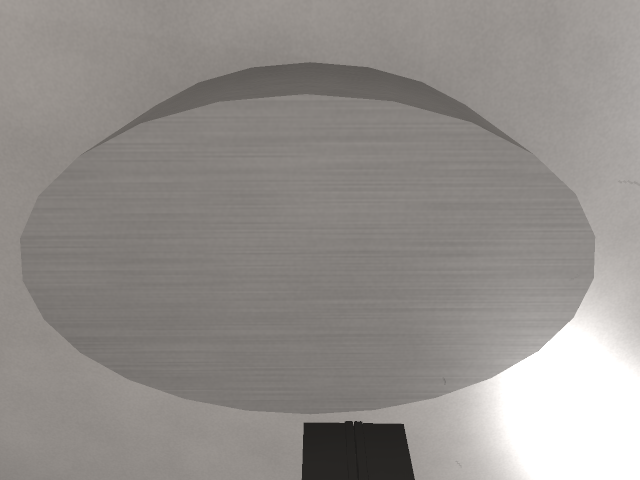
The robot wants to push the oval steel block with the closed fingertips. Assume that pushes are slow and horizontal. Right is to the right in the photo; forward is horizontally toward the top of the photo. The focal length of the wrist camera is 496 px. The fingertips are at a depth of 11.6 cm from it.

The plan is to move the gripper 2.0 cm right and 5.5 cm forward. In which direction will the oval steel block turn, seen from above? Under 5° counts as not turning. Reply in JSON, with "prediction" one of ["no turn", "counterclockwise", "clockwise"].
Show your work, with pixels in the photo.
The push goes from (351, 444) to (467, 230).
In the photo, it goes mostly up.
The center of mass is at (310, 231). Projected to the push's height, it's at (309, 253).
The push's line passes right of the center of mass.
Pushing up, right of the center of mass, turns it counterclockwise.
Answer: {"prediction": "counterclockwise"}

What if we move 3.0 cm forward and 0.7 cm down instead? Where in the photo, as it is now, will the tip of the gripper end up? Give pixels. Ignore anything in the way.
(353, 320)

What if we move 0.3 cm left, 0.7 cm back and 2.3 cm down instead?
(336, 394)

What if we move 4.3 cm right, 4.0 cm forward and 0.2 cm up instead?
(577, 305)
